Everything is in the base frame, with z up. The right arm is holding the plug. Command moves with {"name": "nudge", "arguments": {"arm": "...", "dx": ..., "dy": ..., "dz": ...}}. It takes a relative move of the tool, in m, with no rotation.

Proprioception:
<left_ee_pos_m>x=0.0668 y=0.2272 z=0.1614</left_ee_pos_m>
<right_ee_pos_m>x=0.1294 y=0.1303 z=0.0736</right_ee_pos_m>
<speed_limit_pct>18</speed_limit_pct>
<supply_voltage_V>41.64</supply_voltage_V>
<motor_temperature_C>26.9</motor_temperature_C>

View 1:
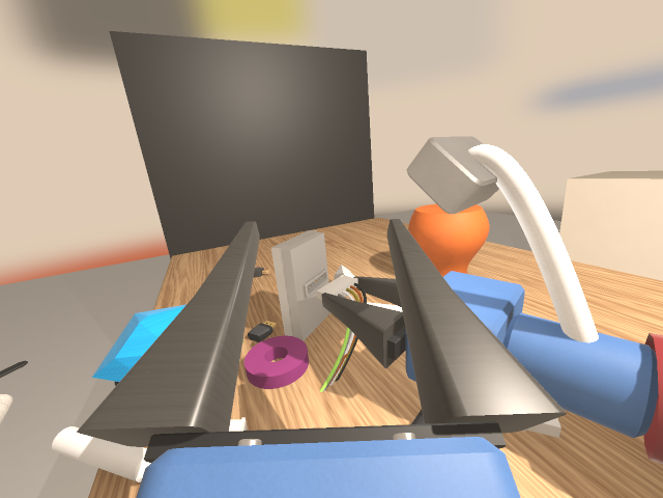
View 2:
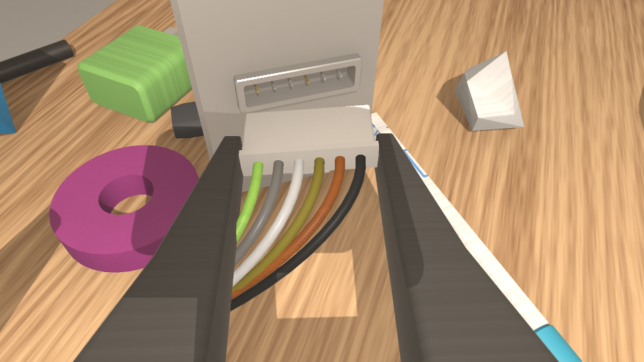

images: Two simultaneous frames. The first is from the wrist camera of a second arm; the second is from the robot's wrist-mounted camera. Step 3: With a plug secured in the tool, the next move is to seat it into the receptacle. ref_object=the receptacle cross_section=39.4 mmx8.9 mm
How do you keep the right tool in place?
{"name": "nudge", "arguments": {"arm": "right", "dx": 0.0000, "dy": 0.0000, "dz": 0.0000}}
